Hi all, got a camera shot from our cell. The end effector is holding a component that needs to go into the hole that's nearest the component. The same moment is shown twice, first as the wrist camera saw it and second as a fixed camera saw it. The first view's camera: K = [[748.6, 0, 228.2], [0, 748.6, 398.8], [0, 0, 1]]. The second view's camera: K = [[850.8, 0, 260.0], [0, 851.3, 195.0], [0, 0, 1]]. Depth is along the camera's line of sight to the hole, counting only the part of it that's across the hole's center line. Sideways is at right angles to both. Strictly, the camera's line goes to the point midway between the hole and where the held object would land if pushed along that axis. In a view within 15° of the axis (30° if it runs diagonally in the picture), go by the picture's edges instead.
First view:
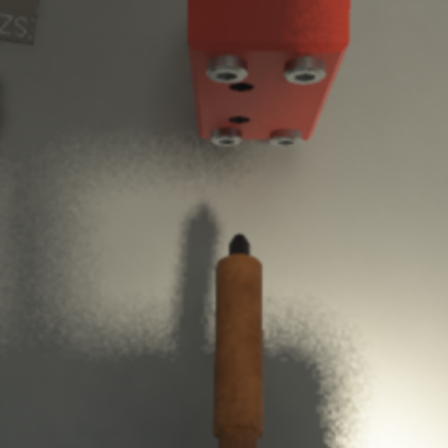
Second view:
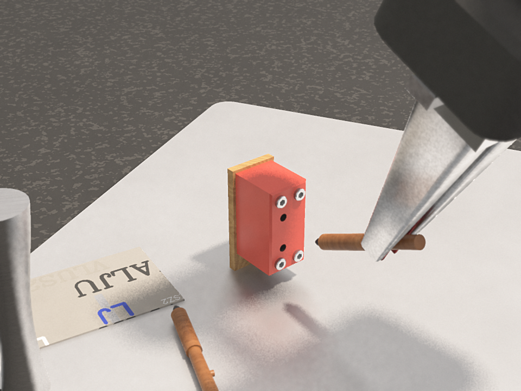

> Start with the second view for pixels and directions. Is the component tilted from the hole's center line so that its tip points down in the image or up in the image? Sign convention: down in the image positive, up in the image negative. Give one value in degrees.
19
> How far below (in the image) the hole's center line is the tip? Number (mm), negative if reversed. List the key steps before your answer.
Tip at (316, 241), hole at (283, 217)
Gap along the axis ≈ 23.1 mm
Pushed straight in, it lands at (283, 221)
Its miss has a component of 3.3 px down in the image
Scale that way ≈ 2.14 px/mm
Offset = 3.3 / 2.14 = 1.5 mm
=> 1.5
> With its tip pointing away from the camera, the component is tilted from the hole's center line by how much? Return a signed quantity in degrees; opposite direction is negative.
18
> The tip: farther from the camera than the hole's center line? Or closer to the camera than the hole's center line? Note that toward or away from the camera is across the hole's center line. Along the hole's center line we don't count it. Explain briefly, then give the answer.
The second view: tip at (316, 241), hole at (283, 217)
The first view: tip at (239, 237), hole at (241, 87)
Let g be the gap along the axis, d the offset away from the second view's camera, and s the offset downward in the second view
s ≈ 1.5 mm
In the second view it looks 18.5 mm out along the axis: 0.76 g + 0.65 d = 18.5
In the first view it looks 0.0 mm across the axis (right is positive): 0.73 d - 0.69 s = 0.0
Solving: g = 23.1 mm, d = 1.4 mm
=> farther
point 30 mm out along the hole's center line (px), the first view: (238, 278)
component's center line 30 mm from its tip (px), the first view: (238, 408)
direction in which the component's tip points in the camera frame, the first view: [0.01, -0.92, 0.38]
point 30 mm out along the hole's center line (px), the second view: (327, 244)
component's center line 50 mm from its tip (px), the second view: (393, 242)
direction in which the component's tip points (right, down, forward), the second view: [-0.56, 0.04, 0.82]
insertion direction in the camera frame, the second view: [-0.63, -0.38, 0.68]
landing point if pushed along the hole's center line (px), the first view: (241, 91)
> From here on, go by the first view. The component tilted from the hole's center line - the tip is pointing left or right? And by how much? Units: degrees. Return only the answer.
0°
